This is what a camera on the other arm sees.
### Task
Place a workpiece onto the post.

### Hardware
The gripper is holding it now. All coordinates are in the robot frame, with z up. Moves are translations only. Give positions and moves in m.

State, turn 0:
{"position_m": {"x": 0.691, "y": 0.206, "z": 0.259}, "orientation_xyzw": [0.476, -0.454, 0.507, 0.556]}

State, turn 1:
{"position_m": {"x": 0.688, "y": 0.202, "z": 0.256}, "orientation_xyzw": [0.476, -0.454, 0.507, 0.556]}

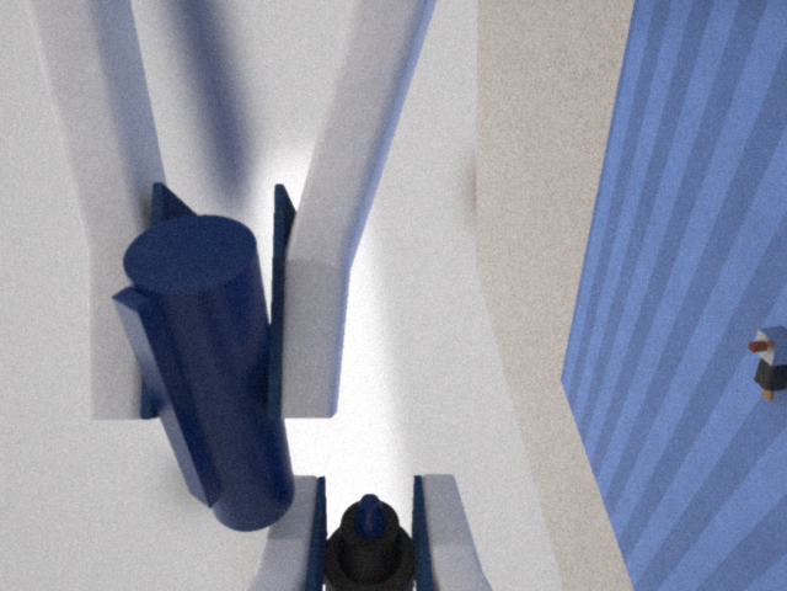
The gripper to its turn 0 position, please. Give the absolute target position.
{"x": 0.691, "y": 0.206, "z": 0.259}
